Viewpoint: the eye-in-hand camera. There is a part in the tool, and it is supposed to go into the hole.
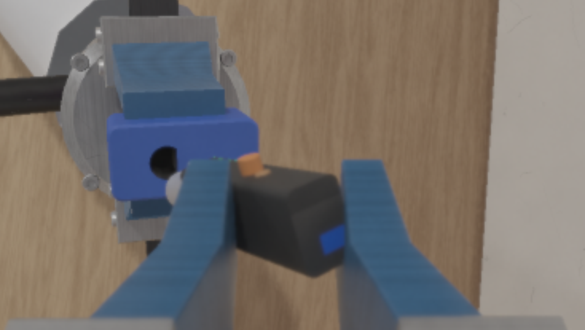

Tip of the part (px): (182, 189)
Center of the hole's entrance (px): (167, 163)
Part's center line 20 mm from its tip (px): (230, 202)
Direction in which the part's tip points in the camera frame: [-0.53, -0.11, 0.84]
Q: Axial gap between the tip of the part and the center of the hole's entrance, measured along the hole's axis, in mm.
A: Unclear from nearly end-on: about 6 to 21 mm. A side view would settle it.
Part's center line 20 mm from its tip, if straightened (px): (195, 219)
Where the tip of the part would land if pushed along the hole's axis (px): (174, 171)
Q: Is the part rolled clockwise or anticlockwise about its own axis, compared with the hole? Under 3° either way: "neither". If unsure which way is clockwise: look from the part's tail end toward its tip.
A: Anticlockwise
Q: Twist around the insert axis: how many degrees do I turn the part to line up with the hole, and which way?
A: 13°, clockwise
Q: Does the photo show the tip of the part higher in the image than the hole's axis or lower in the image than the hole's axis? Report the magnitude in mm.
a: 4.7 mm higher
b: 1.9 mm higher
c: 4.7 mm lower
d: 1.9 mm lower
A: d
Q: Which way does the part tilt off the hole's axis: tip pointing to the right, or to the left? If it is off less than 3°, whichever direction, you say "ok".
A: Left
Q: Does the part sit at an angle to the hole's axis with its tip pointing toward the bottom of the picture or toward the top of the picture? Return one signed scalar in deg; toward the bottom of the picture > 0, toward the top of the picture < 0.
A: 6
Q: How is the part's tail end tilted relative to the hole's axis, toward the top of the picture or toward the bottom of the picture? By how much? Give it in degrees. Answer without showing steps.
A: 6° up
